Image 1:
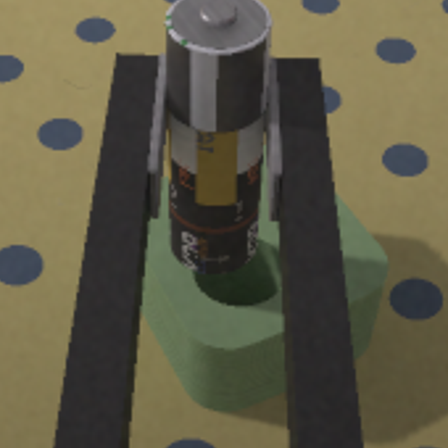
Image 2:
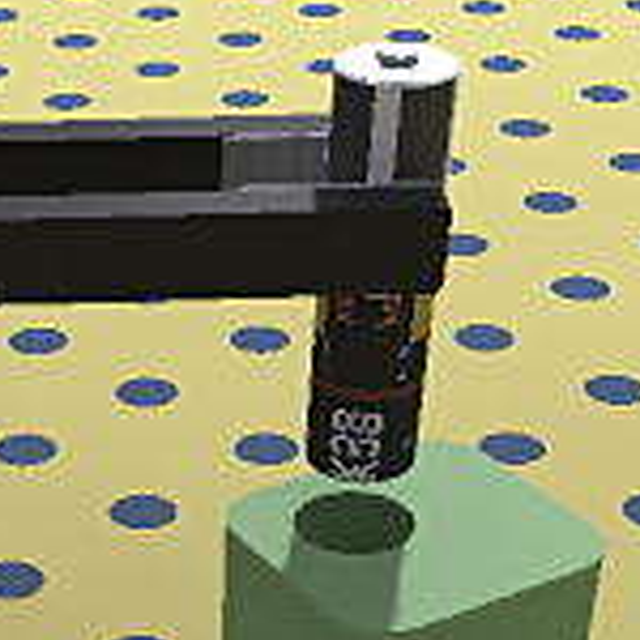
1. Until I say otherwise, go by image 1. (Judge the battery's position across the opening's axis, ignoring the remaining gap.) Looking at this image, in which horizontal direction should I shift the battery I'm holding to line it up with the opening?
To the right.

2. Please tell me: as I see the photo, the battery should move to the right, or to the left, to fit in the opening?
To the right
